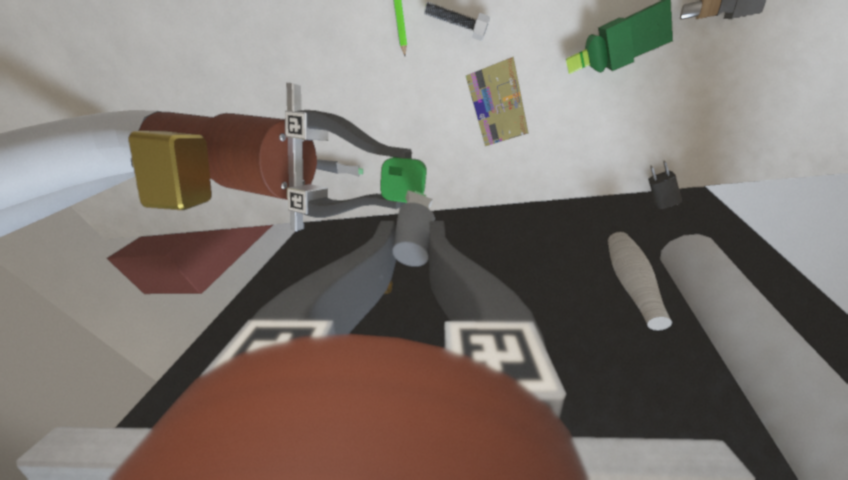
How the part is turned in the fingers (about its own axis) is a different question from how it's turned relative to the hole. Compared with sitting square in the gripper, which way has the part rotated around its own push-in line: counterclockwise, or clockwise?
It has rotated clockwise, by 19.7 degrees.

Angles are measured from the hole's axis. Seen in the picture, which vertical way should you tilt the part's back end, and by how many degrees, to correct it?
Up, 6.0°

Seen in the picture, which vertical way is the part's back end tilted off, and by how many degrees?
Down, 6.0°

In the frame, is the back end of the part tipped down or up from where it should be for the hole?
down

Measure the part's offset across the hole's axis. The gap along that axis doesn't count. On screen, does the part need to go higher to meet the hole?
Yes

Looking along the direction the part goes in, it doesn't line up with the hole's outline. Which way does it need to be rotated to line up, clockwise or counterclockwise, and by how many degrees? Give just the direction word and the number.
counterclockwise 13.1

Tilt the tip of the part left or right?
Right

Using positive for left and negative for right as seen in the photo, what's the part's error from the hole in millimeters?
-15 mm
